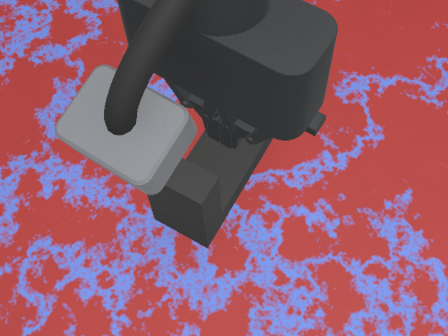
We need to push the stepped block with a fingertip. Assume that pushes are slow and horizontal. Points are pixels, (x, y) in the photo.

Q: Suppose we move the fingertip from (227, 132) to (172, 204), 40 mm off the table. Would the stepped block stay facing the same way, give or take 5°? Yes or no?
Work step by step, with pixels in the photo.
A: In the photo, it goes mostly down.
The center of mass is at (204, 179). Projected to the push's height, it's at (202, 164).
The push's line passes through the center of mass.
Pushing down, through the center of mass, slides it with almost no turn.
Answer: Yes
